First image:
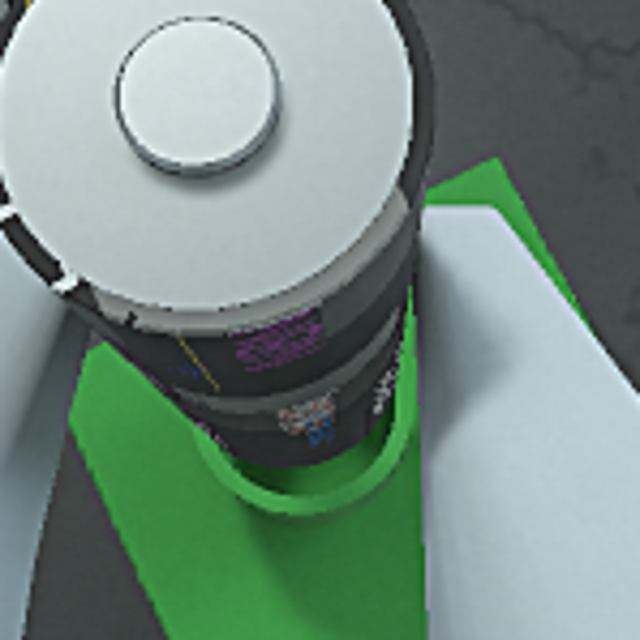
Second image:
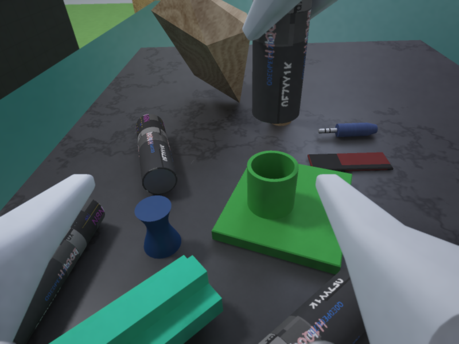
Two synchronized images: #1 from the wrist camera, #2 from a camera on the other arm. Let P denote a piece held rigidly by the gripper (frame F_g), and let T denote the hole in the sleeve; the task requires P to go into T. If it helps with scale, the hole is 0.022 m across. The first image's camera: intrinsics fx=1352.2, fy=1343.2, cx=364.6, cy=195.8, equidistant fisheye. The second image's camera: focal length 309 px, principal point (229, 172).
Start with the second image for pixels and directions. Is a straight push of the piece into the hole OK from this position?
Yes. It's lined up and straight, so slide it straight in.
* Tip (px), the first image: (287, 358)
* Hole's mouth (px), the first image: (301, 402)
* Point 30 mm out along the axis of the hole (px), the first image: (286, 361)
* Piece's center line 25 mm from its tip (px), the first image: (268, 305)
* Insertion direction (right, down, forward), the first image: [0.00, 0.28, 0.96]
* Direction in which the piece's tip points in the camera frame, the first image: [0.00, 0.28, 0.96]
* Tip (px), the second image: (275, 112)
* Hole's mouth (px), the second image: (272, 165)
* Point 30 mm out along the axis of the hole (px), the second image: (275, 111)
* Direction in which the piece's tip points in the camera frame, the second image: [0.04, 0.78, 0.62]
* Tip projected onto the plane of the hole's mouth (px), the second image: (272, 164)
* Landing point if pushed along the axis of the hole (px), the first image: (301, 400)
